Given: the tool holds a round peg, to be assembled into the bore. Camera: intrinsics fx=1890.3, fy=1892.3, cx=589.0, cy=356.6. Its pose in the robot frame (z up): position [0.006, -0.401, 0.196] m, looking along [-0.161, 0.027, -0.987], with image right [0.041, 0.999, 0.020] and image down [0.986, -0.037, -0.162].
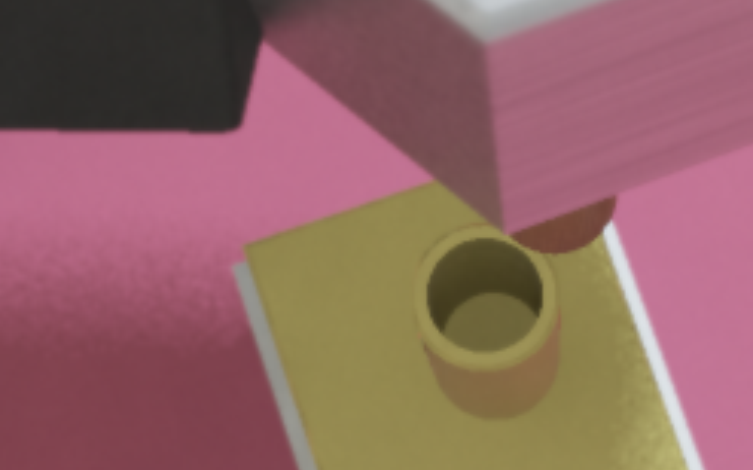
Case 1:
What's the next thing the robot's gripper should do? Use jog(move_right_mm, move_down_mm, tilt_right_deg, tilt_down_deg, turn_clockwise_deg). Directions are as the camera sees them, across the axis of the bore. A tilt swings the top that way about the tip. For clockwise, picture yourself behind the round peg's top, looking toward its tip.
jog(-4.8, 0.6, 0, 0, 0)
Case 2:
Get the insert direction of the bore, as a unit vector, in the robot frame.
[0.00, 0.00, -1.00]
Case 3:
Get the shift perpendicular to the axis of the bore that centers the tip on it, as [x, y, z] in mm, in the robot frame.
[0.4, -4.8, 0.0]
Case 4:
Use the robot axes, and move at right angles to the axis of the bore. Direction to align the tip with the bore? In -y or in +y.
-y
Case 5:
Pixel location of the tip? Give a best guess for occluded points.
(554, 194)
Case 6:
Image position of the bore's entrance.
(484, 295)
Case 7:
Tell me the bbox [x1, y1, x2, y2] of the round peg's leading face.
[502, 144, 605, 245]
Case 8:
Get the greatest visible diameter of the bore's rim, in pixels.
117 px
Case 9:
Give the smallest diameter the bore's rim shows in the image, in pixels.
114 px
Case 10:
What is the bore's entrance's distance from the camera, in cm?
13.2 cm
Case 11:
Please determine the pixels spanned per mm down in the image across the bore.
14.1
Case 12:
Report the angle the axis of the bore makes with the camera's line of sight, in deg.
11°
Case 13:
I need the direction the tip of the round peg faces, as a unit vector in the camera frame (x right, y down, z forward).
[-0.02, 0.16, 0.99]
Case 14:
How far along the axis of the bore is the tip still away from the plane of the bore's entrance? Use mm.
Hard to tell from nearly end-on: about 16 to 31 mm. A side view would settle it.
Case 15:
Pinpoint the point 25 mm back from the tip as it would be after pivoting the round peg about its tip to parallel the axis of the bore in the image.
(555, 51)
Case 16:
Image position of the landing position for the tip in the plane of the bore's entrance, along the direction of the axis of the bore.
(553, 287)
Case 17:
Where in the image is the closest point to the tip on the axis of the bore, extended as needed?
(468, 204)
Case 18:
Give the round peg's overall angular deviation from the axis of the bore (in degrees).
0°
